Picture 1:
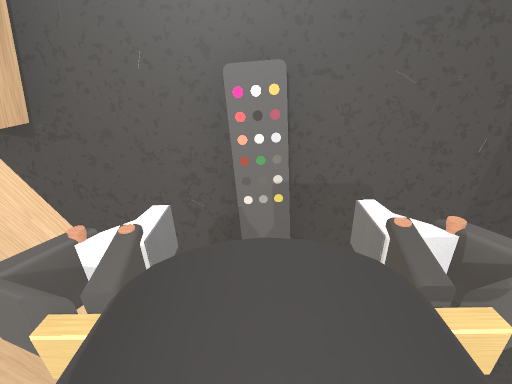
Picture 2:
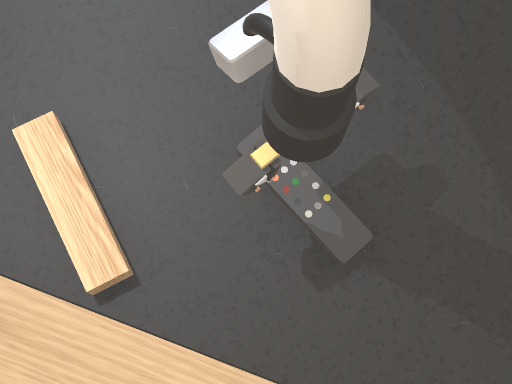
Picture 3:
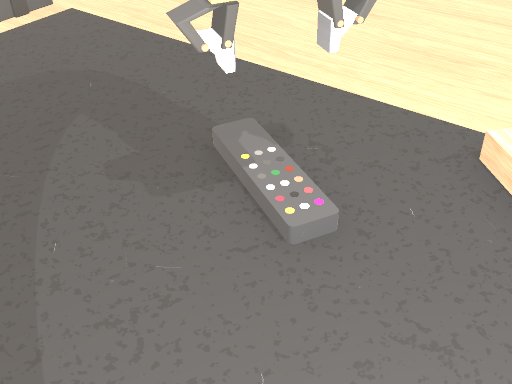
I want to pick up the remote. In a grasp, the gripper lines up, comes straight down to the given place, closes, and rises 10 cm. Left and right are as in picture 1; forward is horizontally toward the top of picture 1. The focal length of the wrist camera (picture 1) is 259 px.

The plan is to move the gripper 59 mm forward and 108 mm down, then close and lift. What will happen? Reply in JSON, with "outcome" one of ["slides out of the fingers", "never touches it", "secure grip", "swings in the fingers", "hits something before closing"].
{"outcome": "secure grip"}
